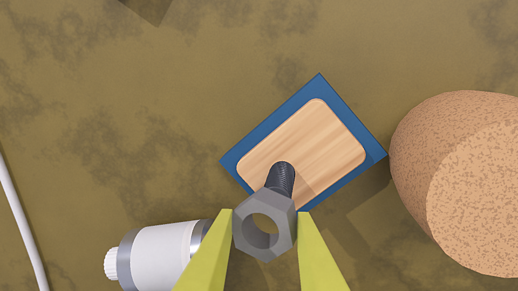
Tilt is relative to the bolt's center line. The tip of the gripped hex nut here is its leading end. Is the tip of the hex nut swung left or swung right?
It's swung right.

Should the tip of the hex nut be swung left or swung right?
It should be swung left.

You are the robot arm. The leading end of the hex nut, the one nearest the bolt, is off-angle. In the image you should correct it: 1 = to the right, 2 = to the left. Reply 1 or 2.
2
